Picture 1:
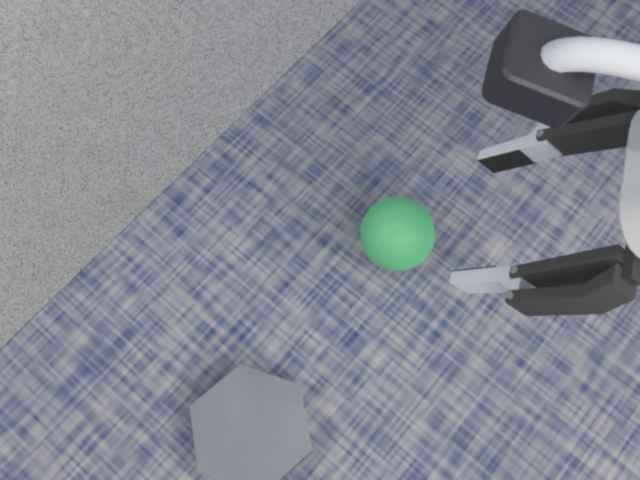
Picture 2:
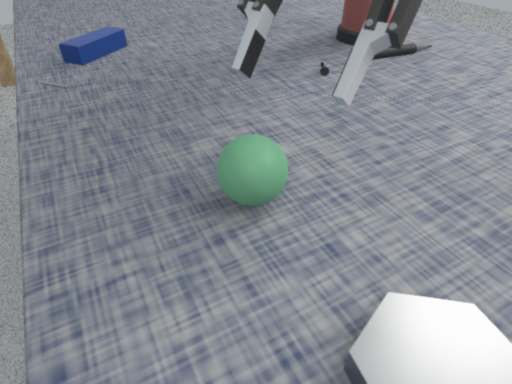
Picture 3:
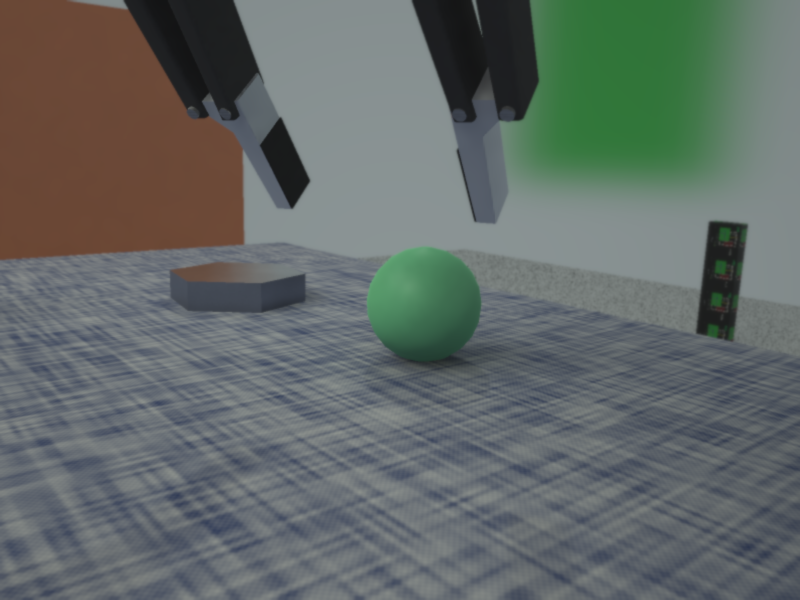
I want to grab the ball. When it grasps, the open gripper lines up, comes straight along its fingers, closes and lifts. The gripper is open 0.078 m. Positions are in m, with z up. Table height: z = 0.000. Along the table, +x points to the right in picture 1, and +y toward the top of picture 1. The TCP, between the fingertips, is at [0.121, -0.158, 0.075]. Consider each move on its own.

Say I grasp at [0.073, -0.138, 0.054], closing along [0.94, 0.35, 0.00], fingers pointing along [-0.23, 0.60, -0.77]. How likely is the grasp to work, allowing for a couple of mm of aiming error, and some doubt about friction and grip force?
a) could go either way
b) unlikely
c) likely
b

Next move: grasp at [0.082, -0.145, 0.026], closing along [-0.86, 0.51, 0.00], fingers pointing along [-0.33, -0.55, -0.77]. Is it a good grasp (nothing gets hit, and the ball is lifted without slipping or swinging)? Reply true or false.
true

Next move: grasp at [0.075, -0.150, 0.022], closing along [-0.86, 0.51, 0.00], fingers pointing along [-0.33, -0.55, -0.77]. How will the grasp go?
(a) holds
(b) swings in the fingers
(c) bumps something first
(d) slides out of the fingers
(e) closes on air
a
